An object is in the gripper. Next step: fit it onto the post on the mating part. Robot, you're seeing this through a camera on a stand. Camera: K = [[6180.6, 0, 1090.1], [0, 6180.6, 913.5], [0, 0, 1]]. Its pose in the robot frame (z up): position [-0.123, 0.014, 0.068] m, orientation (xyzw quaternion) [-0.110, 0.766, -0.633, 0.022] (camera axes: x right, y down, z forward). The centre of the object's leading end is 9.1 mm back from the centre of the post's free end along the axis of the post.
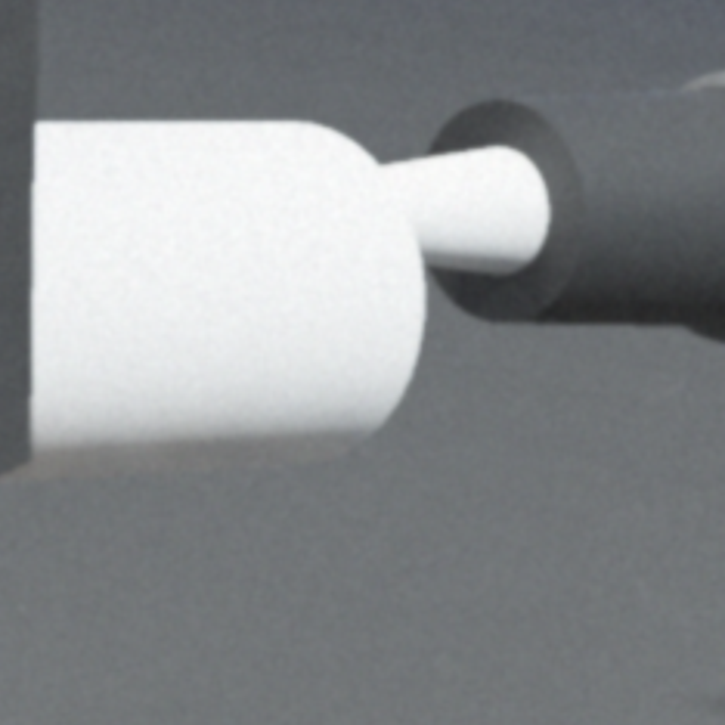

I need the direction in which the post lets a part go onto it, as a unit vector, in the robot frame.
[-0.41, -0.91, 0.00]
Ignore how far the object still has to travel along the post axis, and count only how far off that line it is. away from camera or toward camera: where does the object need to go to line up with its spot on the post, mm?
away from camera, 6.0 mm
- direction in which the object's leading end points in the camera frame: [0.58, -0.10, 0.81]
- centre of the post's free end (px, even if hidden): (337, 214)
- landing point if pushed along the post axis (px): (445, 290)
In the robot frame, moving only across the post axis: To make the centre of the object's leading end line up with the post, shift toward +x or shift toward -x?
+x
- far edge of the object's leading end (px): (177, 296)
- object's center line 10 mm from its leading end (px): (131, 299)
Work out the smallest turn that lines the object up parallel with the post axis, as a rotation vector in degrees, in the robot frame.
[0, 0, 0]
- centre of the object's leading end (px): (300, 294)
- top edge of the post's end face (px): (336, 175)
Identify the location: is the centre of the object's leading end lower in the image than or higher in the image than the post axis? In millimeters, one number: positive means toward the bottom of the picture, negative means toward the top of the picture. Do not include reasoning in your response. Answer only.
+3.4
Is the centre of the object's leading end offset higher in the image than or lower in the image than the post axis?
lower
